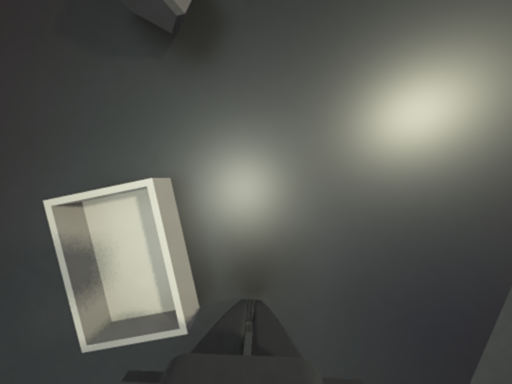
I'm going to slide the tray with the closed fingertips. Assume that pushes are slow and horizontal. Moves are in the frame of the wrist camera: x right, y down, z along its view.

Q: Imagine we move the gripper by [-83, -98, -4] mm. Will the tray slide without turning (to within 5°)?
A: No.

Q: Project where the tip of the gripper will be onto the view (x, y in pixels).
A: [127, 159]
